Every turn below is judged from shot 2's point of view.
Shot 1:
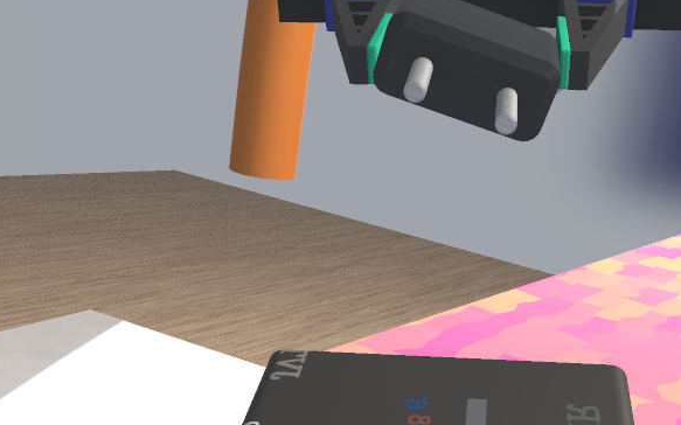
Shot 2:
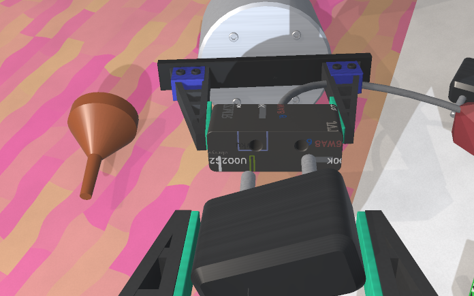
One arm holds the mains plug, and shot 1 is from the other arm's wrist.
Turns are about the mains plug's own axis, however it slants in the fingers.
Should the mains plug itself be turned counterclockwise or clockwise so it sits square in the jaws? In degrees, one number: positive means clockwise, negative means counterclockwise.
18.5

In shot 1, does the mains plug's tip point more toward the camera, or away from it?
toward
